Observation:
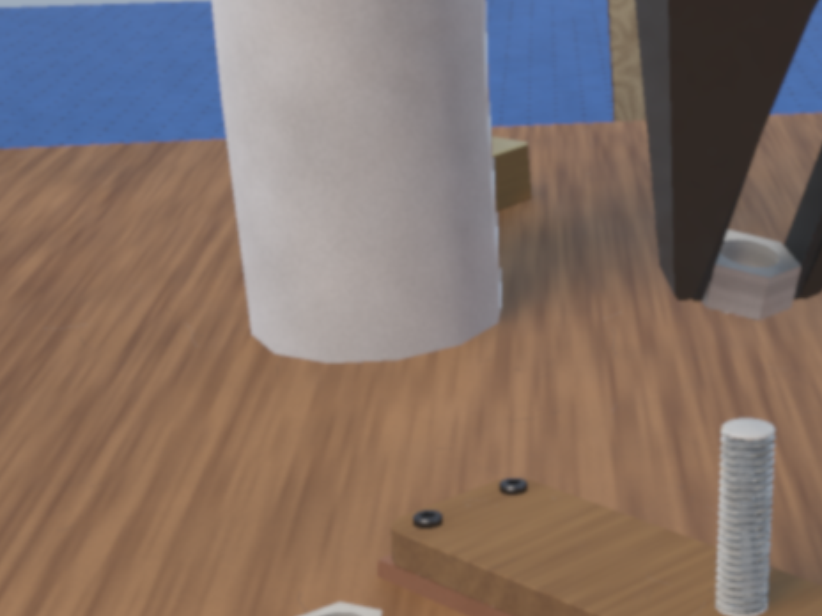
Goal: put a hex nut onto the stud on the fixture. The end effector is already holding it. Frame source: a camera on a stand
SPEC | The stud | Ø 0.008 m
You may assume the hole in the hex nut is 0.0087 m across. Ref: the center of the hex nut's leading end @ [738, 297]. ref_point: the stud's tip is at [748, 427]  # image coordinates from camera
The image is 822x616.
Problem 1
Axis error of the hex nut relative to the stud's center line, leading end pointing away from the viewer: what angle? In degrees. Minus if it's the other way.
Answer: +9
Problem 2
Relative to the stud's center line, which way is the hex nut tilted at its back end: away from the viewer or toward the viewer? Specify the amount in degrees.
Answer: 9° toward
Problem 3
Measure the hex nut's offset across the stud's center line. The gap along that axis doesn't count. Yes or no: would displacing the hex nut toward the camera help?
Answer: No
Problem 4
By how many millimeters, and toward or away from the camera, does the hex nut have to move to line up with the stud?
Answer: 1.9 mm away from the camera.
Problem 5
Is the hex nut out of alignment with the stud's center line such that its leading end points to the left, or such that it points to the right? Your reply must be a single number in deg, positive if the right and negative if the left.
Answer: -10
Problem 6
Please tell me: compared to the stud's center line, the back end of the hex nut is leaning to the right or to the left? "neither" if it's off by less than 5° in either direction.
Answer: right
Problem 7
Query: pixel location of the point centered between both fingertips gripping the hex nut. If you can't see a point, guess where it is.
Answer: [738, 288]
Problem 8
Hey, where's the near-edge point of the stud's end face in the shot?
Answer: [748, 436]
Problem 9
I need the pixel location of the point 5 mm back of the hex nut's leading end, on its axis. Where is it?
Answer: [746, 264]
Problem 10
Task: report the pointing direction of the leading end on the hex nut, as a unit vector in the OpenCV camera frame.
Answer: [-0.22, 0.88, 0.43]
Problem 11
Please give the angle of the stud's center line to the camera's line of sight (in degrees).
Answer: 70
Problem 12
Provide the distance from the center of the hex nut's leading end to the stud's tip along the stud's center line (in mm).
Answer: 19.9
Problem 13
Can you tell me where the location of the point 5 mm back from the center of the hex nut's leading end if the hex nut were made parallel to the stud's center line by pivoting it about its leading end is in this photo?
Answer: [740, 262]
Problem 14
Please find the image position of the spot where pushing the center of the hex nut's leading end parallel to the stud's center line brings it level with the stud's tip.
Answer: [734, 431]
